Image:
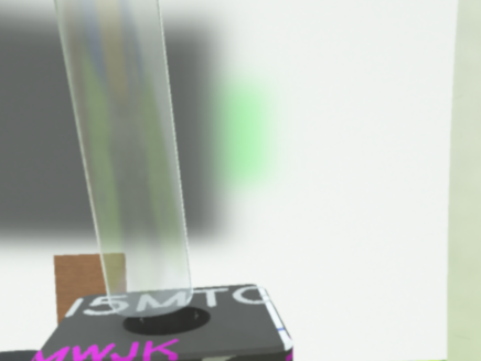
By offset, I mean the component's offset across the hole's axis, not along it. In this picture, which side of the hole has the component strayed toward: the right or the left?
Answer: It has strayed toward the left.
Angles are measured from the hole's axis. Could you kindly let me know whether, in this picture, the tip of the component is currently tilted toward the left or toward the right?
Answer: The tip is tilted toward the right.
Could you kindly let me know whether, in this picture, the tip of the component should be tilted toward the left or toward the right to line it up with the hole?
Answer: The tip should be tilted toward the left.
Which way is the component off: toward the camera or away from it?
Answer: Toward the camera, 1 mm.
